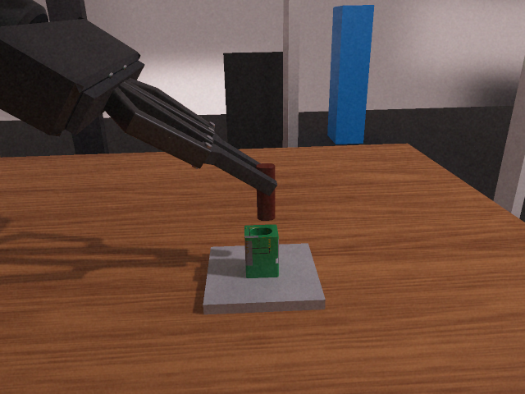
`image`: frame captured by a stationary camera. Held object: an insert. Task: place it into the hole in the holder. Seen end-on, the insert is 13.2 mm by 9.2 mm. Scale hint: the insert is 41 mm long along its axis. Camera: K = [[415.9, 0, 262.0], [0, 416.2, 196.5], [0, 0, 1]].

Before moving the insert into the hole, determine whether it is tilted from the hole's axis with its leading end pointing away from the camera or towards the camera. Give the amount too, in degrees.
Away, 2°

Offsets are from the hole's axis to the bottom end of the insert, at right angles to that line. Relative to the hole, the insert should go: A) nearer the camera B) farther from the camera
A

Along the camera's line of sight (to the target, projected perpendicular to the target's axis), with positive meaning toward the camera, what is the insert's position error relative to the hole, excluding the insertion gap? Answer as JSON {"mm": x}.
{"mm": -16.6}

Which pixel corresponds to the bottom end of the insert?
(266, 217)

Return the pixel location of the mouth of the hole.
(261, 231)

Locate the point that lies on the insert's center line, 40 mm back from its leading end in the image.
(265, 166)

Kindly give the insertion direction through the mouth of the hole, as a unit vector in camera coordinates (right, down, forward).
[0.02, 0.92, 0.38]

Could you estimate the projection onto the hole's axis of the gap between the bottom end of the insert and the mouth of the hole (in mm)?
2.0 mm

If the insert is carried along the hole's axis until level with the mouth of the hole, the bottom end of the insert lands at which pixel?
(266, 220)
